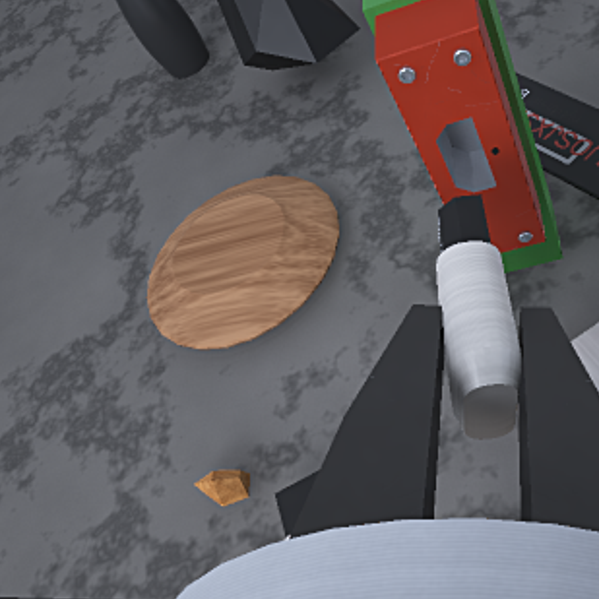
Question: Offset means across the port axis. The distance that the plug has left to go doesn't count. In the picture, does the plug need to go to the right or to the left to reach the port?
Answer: It needs to go to the right.
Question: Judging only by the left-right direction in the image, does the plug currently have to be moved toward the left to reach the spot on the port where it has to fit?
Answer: No
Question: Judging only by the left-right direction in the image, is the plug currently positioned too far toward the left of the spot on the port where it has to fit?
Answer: Yes
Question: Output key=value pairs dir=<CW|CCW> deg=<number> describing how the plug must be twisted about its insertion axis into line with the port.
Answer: dir=CCW deg=17
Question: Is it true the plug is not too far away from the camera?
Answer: Yes
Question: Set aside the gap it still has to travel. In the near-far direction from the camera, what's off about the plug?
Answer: It's too near the camera.
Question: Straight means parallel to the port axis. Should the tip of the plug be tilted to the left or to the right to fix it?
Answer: The tip should be tilted to the right.
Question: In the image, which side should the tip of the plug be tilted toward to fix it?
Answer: Right
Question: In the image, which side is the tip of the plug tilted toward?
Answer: Left
